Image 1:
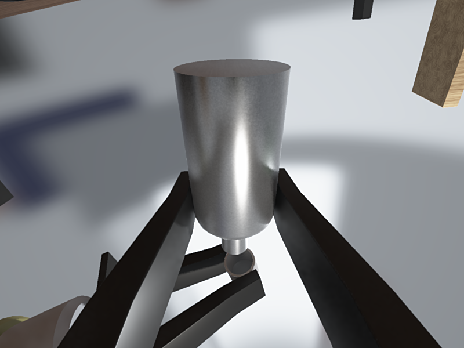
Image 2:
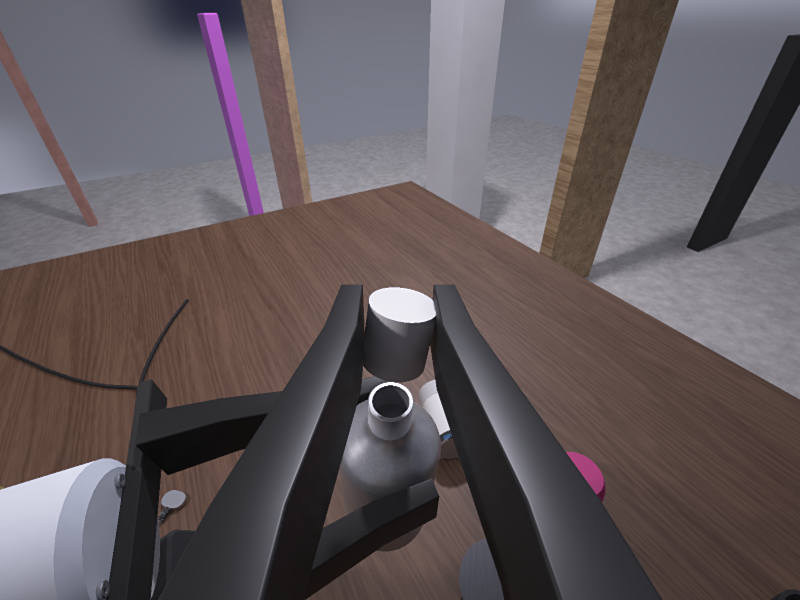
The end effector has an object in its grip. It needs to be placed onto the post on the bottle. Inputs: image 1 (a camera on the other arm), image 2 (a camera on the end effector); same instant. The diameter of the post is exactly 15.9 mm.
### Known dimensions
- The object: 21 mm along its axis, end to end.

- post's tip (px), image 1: (234, 243)
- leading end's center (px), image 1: (239, 260)
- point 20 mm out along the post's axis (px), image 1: (235, 264)
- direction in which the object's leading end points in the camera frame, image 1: [-0.21, -0.70, -0.69]
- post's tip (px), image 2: (390, 400)
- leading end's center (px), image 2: (393, 361)
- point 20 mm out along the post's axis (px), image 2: (392, 365)
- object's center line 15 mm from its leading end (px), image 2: (400, 322)
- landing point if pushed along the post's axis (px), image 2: (391, 393)
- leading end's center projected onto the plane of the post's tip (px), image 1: (239, 242)
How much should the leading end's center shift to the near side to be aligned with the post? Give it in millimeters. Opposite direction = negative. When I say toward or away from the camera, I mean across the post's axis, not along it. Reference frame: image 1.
+1.3
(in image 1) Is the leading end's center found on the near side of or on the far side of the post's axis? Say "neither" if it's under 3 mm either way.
neither
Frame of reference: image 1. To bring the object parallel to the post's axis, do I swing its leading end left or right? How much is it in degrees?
11° right
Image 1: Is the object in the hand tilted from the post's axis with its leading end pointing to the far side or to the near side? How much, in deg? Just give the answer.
12° to the near side
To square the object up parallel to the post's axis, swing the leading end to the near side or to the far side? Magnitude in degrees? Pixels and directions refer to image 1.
12° to the far side
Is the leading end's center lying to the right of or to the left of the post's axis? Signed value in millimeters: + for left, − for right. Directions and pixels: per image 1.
-2.8
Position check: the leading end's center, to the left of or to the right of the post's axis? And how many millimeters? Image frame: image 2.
0.1 mm right
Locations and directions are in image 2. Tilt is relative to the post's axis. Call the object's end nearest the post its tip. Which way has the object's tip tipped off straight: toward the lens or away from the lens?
Toward the lens, by 15°.
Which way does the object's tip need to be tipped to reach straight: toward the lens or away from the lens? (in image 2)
Away from the lens, by 15°.
